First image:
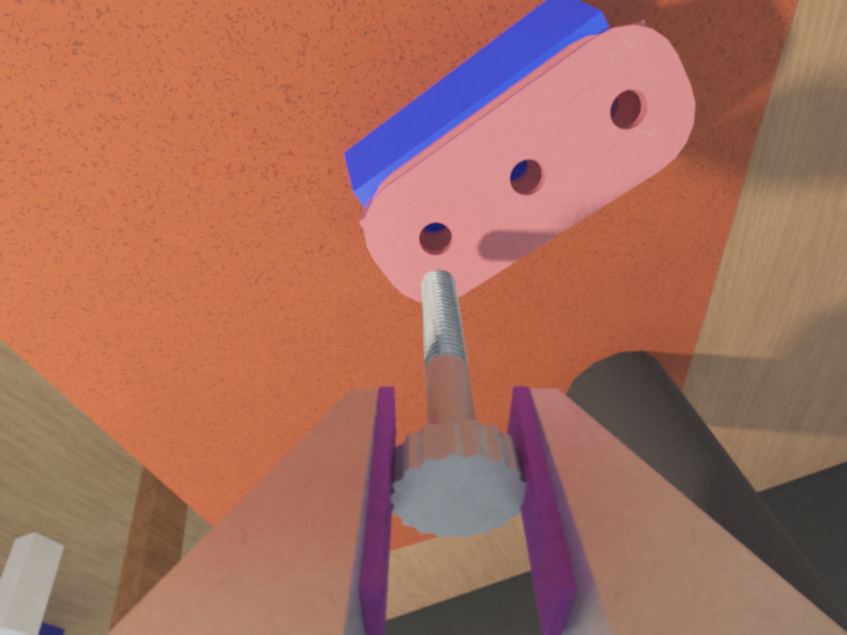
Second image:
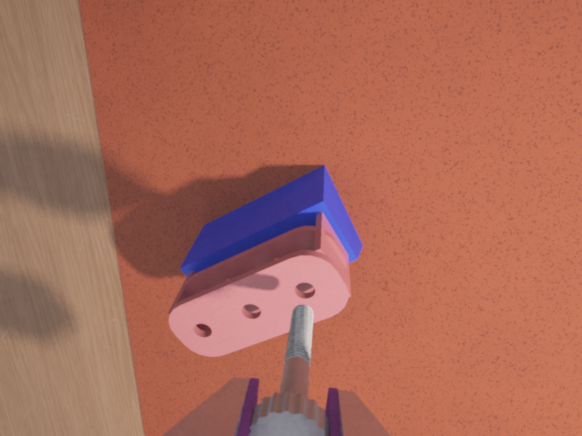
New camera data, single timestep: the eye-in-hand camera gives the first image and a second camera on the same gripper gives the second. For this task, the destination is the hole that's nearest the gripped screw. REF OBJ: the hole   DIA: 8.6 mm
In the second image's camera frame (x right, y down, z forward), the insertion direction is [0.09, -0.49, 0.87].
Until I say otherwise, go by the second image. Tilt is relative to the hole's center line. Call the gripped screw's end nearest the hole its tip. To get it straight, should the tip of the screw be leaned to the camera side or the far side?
Lean it 12° to the camera side.
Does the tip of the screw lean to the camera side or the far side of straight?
It leans to the far side, by 12°.
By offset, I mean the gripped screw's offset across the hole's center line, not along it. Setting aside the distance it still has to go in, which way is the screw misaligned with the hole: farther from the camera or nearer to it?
Nearer
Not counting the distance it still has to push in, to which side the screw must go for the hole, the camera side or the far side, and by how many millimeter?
To the far side, 5.1 mm.
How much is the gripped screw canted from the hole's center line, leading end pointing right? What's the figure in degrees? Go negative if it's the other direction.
1
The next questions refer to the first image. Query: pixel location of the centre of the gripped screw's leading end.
(438, 283)
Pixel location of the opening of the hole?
(435, 239)
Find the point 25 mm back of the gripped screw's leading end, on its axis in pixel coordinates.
(445, 354)
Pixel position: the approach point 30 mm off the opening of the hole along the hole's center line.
(439, 279)
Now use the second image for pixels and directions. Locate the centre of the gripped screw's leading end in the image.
(302, 313)
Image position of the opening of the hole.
(304, 290)
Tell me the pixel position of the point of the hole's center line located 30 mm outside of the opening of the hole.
(299, 347)
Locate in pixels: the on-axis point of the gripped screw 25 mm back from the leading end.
(297, 357)
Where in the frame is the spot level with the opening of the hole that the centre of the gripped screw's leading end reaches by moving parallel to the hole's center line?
(305, 280)
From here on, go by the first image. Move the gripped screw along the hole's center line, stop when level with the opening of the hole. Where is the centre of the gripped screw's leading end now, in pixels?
(436, 258)
